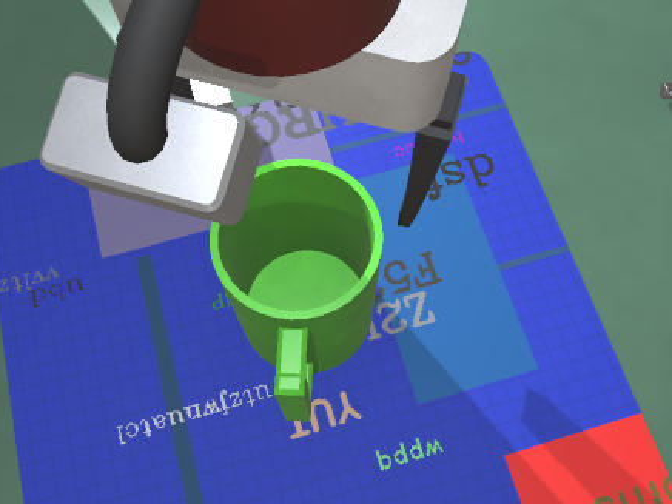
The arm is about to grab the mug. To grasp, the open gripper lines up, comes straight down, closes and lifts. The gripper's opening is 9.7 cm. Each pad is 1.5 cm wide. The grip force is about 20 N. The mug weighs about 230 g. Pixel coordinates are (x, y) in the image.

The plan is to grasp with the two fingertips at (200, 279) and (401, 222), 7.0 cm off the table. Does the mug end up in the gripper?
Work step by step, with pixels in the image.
Way in: clear.
The fingers overlap it by 3.4 cm from their tips.
Width at the pads: 7.0 cm
Once gripped, the pads press on it head-on.
Weight: about 230 g
Center of mass: (302, 293), 1.2 cm horizontally from the middle of where it's gripped
The pads can hold that.
Answer: Yes.
